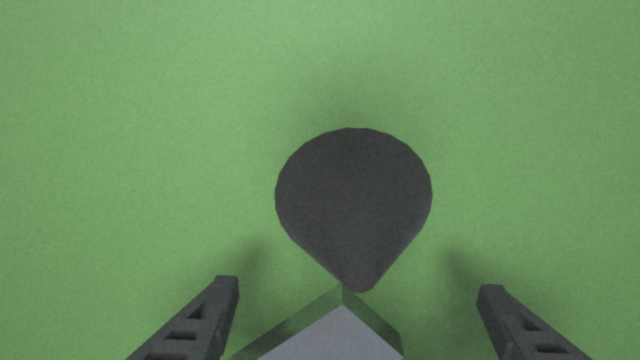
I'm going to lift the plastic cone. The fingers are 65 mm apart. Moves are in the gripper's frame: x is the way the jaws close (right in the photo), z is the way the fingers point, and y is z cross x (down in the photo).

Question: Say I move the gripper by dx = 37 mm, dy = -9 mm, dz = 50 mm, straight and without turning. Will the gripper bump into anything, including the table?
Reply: Yes

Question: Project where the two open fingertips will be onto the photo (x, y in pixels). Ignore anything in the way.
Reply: (364, 177) and (540, 182)

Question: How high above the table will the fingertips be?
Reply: -1 mm

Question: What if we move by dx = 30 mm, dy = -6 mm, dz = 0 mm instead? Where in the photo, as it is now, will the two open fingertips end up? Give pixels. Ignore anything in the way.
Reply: (351, 273) and (596, 281)

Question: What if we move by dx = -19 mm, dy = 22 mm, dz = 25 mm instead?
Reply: (201, 283) and (387, 289)

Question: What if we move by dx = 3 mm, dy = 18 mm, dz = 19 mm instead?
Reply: (263, 288) and (459, 295)

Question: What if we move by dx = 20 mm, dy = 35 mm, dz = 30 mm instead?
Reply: (314, 304) and (488, 310)

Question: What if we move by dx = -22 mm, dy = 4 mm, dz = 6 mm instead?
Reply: (168, 278) and (391, 286)
